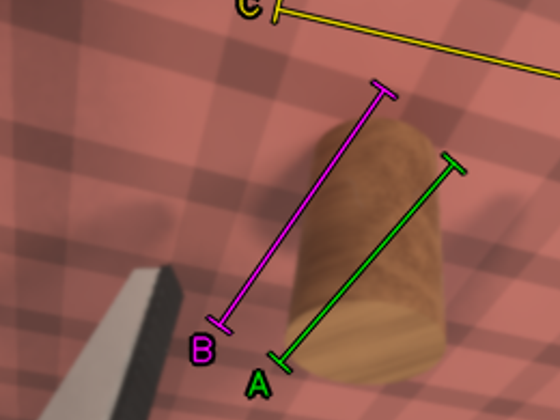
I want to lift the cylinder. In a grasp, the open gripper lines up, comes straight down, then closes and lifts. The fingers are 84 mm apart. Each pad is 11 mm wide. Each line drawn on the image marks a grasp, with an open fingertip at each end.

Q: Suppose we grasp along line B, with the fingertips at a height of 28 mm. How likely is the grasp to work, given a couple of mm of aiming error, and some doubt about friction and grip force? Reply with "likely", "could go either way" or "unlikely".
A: unlikely
